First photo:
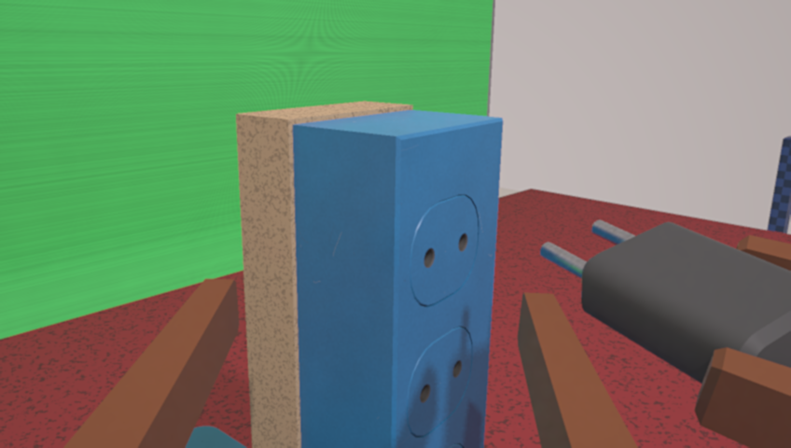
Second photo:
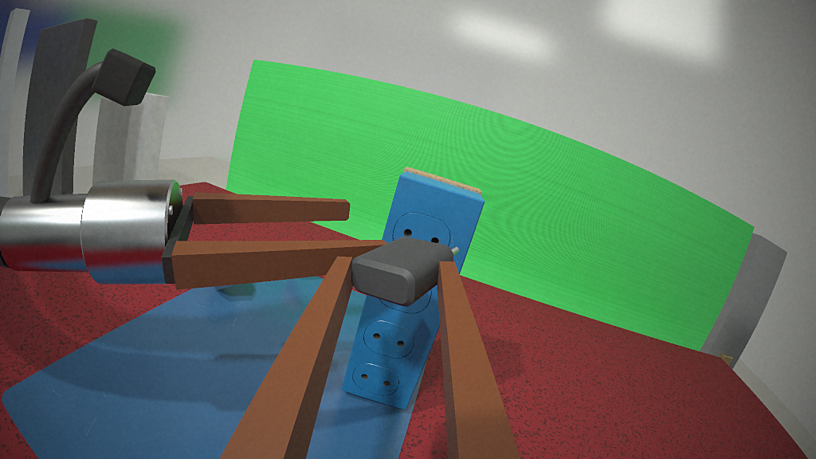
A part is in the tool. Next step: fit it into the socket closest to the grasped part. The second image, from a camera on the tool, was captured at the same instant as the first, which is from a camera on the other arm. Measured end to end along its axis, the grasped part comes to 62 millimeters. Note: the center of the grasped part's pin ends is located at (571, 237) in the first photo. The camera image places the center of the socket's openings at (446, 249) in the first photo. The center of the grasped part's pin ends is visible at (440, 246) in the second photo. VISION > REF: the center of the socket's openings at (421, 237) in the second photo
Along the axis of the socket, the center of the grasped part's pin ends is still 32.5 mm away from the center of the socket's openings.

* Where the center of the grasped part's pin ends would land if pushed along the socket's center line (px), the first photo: (467, 218)
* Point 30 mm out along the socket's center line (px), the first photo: (543, 271)
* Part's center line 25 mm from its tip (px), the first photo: (644, 274)
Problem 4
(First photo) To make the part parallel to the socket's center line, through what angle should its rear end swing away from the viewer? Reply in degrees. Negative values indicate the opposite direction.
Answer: 20.3
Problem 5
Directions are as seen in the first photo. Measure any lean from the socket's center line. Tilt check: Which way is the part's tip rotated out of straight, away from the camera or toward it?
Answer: The tip is rotated 20.3° away from the camera.
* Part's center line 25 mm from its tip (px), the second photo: (419, 258)
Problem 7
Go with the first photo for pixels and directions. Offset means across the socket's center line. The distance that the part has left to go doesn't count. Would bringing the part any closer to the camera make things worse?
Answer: No
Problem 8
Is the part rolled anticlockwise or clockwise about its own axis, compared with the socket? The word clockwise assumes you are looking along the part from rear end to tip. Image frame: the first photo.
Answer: Anticlockwise
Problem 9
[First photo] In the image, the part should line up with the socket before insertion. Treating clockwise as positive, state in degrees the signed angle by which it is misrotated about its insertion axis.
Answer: -13.5°
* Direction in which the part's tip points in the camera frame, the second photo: [0.51, -0.20, 0.83]
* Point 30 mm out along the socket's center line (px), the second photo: (417, 250)
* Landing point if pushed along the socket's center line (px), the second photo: (441, 232)
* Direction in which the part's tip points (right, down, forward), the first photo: [-0.51, -0.35, 0.79]
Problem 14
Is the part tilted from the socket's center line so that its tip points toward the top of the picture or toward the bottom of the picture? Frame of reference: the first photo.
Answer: Up
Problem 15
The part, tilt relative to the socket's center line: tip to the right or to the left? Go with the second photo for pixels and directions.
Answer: Right
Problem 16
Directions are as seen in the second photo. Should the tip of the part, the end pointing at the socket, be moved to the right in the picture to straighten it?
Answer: No
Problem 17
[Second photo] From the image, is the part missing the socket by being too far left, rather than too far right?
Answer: No
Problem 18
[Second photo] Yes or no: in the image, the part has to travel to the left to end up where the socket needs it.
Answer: Yes
